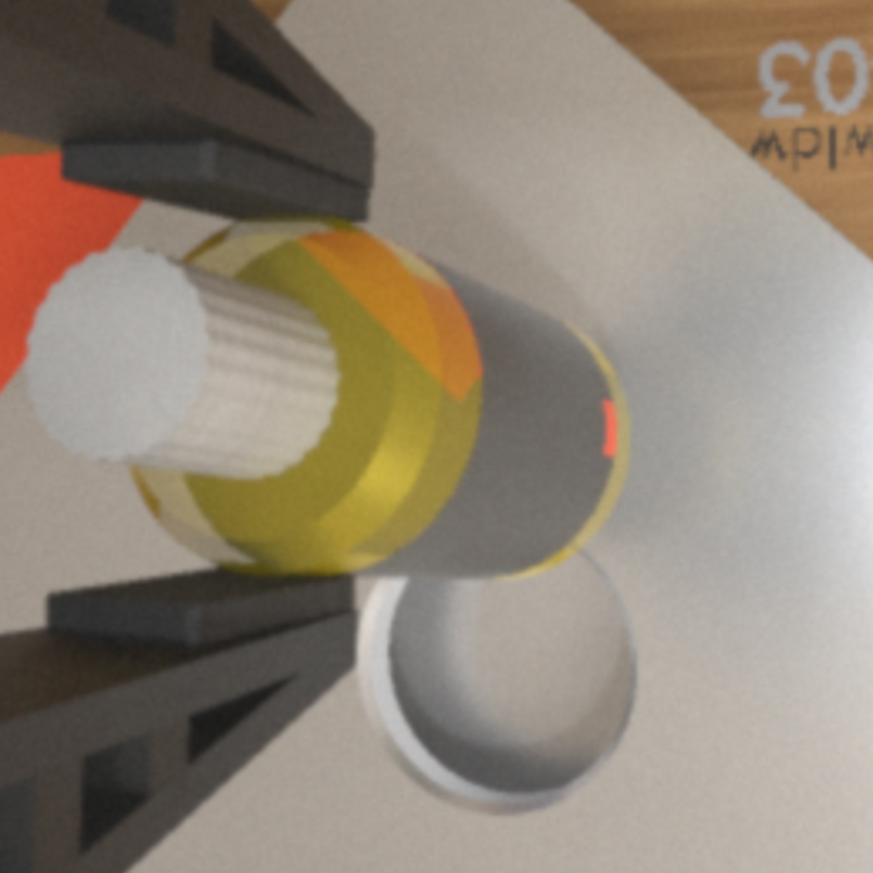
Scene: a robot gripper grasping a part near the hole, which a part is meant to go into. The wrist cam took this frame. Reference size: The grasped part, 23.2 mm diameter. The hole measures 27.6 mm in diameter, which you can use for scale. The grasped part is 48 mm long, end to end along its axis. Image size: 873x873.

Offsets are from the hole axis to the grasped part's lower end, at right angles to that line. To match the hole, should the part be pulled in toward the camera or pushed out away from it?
Pushed out

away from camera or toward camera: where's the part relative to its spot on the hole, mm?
toward camera, 12 mm

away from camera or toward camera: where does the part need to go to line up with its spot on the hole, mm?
away from camera, 12 mm

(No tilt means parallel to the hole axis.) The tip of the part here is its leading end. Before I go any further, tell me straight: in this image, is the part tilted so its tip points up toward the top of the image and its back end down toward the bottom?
No

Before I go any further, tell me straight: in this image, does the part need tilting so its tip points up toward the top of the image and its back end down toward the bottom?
Yes

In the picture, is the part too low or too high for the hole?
It's too high in the picture.
